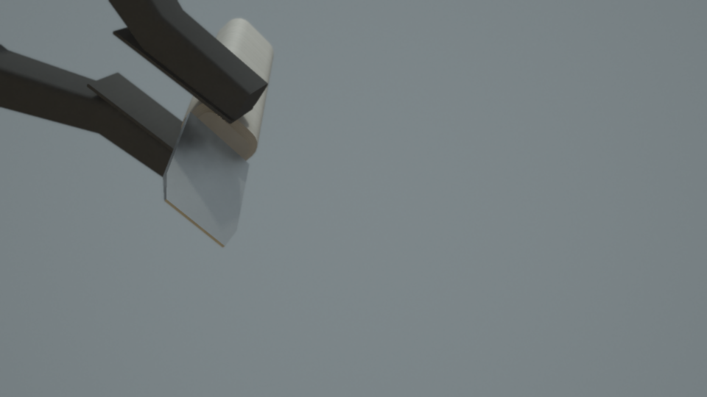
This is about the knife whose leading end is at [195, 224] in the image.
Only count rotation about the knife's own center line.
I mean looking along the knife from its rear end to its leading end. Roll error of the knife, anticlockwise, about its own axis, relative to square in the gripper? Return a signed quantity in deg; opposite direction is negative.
+15

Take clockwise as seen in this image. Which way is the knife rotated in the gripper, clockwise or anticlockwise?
Clockwise

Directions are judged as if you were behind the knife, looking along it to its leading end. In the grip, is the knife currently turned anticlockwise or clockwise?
Anticlockwise

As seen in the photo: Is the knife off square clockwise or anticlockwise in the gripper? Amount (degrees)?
15° clockwise
